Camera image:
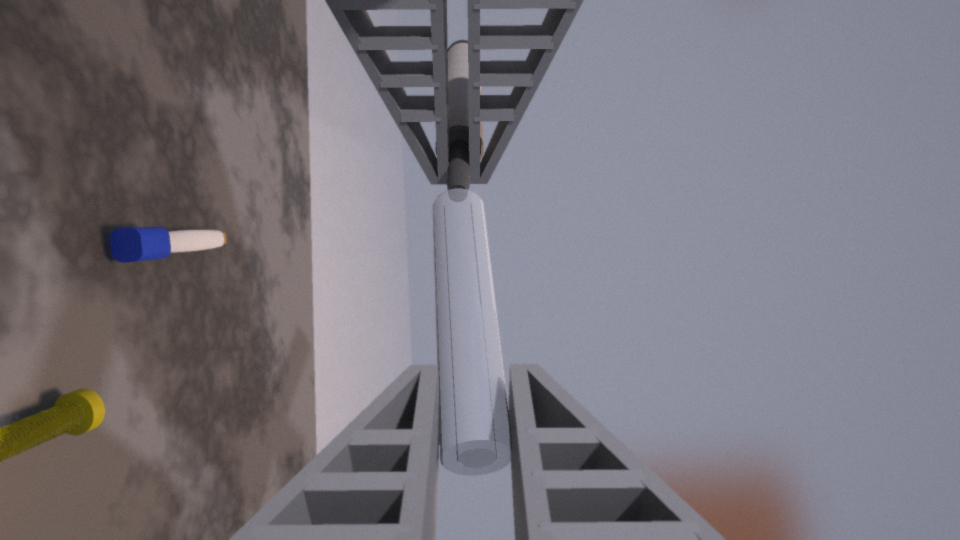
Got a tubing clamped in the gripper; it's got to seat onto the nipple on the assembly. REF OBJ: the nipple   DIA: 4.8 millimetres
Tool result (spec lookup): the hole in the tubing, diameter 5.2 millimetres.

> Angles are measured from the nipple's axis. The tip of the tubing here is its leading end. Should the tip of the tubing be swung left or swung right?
It should be swung right.
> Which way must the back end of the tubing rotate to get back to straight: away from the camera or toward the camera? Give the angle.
Toward the camera, 12.4°
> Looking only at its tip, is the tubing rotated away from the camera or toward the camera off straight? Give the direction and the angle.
Toward the camera, 12.4°
